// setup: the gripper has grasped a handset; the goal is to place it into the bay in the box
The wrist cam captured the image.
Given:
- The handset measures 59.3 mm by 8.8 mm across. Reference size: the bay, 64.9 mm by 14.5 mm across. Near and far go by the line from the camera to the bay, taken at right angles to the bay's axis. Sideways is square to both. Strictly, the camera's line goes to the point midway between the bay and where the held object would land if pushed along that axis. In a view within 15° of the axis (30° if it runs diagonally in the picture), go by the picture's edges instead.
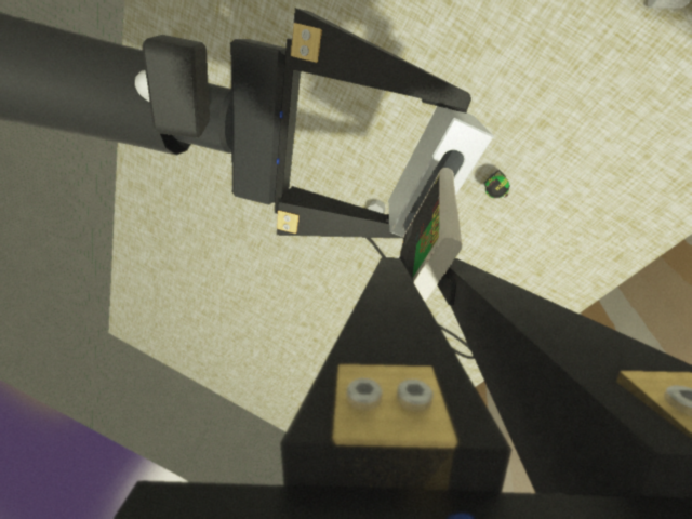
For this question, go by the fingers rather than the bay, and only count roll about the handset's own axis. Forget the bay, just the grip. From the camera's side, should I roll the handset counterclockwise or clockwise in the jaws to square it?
counterclockwise
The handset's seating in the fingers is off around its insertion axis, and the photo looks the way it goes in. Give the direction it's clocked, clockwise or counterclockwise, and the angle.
clockwise, 21°
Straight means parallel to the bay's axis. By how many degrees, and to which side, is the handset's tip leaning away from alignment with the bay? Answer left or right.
7 degrees, right
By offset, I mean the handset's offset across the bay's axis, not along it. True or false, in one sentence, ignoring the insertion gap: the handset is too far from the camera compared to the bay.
True, it is too far from the camera.
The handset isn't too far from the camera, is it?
Yes, it is.
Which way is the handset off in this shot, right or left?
It's off to the left.
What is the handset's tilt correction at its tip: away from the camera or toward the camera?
The tip needs 8° toward the camera.
